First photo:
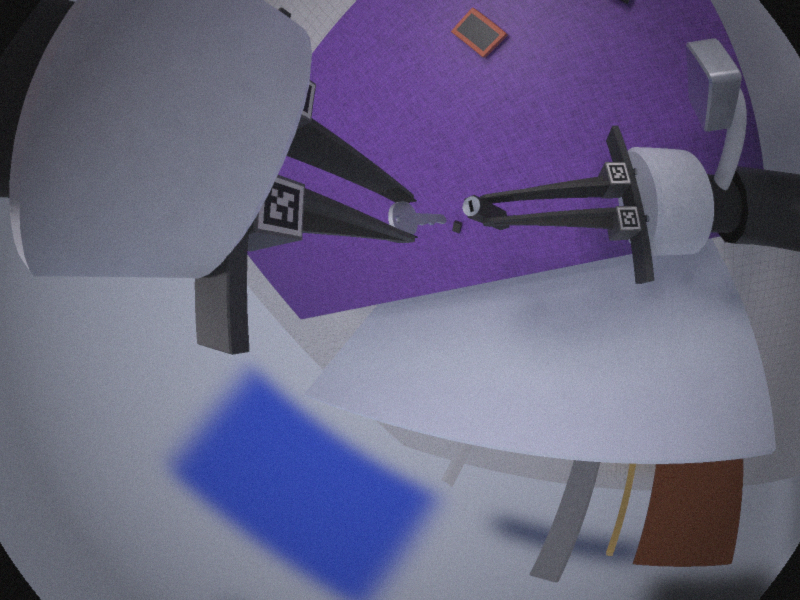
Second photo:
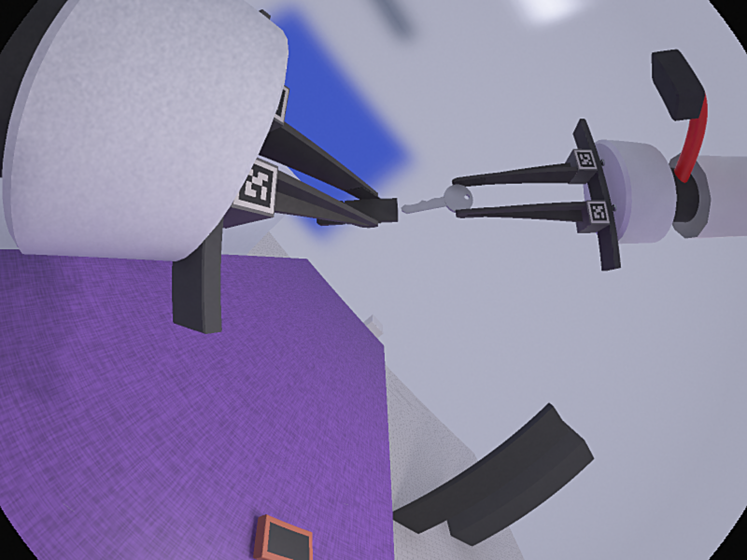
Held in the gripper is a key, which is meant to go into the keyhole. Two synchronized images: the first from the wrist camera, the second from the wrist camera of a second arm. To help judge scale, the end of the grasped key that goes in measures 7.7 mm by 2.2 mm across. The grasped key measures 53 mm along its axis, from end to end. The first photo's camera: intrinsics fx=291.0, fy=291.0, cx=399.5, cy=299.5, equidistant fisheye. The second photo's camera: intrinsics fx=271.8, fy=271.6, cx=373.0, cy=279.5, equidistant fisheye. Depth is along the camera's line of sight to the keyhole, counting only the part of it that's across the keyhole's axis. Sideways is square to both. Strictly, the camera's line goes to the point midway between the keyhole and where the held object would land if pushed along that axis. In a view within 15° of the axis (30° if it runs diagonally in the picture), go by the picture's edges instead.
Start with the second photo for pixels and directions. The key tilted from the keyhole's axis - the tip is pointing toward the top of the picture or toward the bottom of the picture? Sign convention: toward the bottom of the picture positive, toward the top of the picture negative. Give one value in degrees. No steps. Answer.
9.9
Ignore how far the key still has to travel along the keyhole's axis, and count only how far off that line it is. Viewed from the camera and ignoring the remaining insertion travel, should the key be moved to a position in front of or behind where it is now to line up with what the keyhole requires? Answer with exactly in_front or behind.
in_front
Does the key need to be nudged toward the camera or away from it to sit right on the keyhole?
Toward it
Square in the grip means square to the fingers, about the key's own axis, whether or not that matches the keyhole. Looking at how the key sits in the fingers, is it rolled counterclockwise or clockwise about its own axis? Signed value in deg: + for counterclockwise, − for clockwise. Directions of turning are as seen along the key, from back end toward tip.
0.0
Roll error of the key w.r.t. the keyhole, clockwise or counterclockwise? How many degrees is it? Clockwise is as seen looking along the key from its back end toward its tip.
Clockwise, 8.9°
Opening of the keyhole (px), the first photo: (471, 206)
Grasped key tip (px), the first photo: (445, 220)
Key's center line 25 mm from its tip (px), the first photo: (422, 219)
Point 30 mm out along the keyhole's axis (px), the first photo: (444, 194)
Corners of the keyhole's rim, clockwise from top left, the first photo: (468, 201), (471, 199), (474, 211), (470, 212)
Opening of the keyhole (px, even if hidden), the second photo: (397, 210)
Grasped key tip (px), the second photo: (401, 209)
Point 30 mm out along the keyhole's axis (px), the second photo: (444, 209)
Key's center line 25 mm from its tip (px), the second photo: (435, 202)
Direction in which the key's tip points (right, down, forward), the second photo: [-0.98, 0.21, 0.06]
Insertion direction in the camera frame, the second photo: [-1.00, 0.03, 0.06]
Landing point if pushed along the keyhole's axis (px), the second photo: (396, 209)
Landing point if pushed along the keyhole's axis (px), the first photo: (448, 221)
